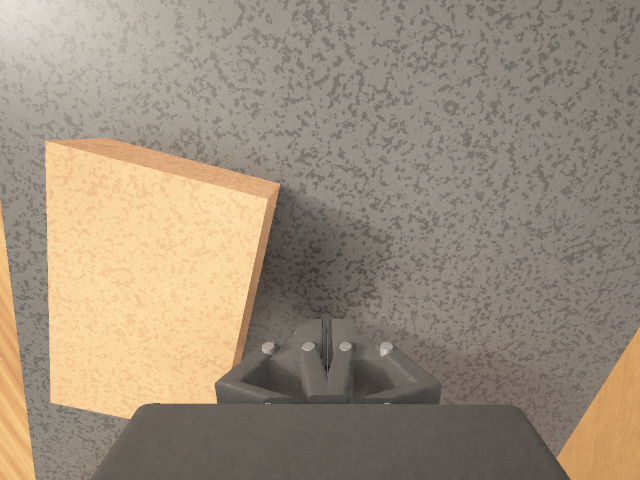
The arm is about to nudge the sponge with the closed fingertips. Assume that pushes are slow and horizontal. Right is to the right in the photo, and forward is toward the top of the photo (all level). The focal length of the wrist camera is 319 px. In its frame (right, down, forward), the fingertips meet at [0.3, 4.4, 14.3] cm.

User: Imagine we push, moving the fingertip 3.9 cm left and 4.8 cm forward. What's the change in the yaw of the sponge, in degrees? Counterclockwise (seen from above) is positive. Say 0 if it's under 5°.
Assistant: 28
